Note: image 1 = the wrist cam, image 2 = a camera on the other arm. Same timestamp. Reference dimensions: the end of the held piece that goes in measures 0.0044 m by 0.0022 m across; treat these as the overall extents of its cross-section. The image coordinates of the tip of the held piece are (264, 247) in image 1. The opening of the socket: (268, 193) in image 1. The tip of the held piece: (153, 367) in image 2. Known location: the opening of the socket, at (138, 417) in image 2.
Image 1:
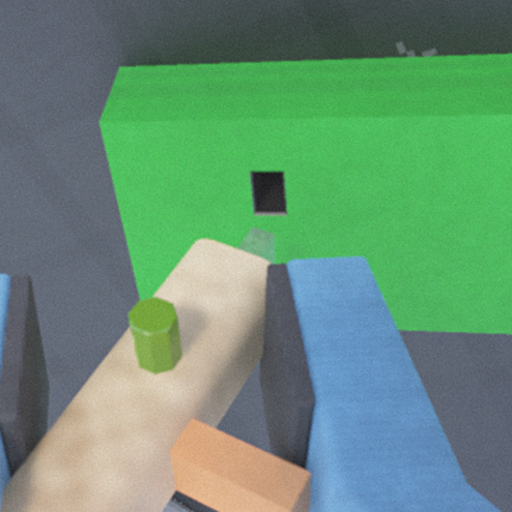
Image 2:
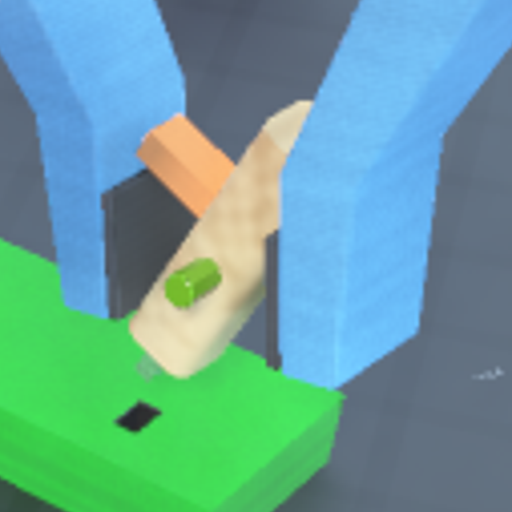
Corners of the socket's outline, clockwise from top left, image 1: (251, 172), (282, 172), (285, 214), (255, 214)
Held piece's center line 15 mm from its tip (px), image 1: (179, 366)
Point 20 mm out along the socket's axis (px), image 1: (246, 360)
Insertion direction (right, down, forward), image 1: [0.18, -0.69, 0.70]
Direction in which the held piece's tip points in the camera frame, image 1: [0.53, -0.64, 0.55]
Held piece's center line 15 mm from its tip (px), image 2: (220, 274)
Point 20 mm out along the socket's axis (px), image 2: (165, 257)
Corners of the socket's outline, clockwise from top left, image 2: (114, 422), (140, 401), (161, 411), (135, 432)
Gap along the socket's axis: 5.6 mm
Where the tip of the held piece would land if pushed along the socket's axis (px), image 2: (145, 410)
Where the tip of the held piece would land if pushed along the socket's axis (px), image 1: (270, 206)
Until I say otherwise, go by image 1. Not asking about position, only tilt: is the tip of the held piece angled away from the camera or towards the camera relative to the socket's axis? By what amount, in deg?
4° towards
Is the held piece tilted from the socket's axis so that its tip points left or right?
Right
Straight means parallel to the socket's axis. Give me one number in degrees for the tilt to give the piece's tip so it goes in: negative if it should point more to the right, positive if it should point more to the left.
+21°
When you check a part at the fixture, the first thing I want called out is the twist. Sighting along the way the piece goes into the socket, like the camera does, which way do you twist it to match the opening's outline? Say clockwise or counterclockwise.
counterclockwise
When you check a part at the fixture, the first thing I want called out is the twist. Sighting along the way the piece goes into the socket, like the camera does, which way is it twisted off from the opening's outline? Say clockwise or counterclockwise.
clockwise
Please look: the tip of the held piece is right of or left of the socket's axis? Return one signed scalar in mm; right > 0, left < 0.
0.3
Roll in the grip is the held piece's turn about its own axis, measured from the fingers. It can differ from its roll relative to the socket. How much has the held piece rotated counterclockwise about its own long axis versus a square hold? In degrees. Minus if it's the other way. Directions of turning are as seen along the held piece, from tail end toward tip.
5
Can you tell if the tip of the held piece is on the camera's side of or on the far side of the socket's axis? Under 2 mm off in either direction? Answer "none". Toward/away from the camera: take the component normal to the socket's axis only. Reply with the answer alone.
none
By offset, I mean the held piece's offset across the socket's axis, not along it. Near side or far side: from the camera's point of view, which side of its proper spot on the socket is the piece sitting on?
Far side
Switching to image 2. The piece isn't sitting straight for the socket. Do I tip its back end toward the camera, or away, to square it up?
Away
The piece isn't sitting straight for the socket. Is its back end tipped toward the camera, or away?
Toward
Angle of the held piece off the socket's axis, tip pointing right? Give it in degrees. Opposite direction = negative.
-19
